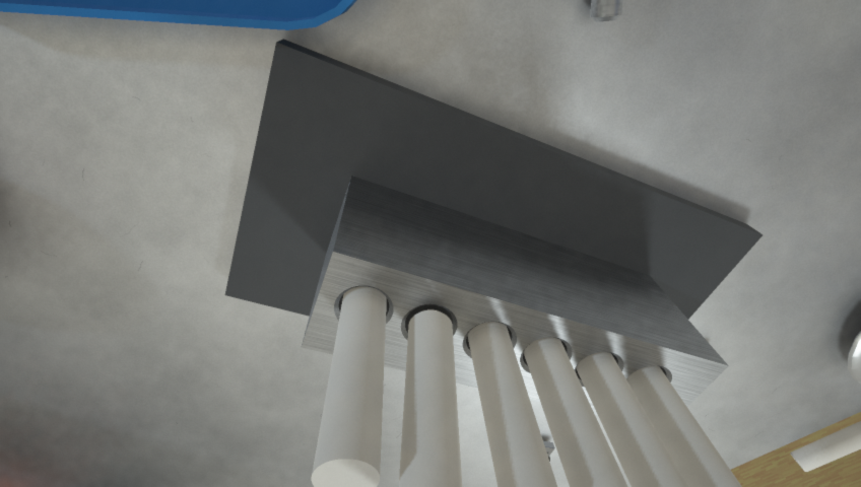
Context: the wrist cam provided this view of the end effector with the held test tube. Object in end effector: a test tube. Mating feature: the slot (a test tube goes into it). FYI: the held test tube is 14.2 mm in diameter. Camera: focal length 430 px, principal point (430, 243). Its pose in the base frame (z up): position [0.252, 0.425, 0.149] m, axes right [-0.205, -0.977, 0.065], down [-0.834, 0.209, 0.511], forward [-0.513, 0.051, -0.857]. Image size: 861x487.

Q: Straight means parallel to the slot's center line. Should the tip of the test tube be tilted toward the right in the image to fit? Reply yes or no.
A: no

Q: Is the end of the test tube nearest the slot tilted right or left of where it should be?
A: right

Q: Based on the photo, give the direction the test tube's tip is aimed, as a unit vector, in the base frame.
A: [0.01, -0.07, -1.00]

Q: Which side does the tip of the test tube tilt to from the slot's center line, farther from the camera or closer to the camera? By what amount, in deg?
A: 1 degree closer

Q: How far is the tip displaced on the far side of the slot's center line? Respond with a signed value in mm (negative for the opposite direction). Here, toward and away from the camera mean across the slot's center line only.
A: -2.4

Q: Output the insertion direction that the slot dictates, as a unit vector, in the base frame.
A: [0.00, 0.00, -1.00]

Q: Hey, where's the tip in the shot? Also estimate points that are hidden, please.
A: (430, 324)

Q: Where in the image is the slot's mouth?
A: (429, 326)

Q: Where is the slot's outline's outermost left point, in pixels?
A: (405, 328)

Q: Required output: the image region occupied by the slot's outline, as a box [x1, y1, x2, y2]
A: [404, 307, 453, 344]

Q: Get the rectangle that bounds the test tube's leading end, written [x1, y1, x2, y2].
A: [411, 310, 450, 339]

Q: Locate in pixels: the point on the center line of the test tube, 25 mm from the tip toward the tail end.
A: (430, 387)

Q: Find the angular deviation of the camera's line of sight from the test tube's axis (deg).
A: 43

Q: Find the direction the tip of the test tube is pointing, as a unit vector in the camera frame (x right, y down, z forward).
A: [0.00, -0.53, 0.85]

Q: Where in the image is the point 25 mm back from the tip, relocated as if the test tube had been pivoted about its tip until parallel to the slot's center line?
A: (436, 386)

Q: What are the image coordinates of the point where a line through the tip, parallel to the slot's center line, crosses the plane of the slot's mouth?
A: (430, 320)
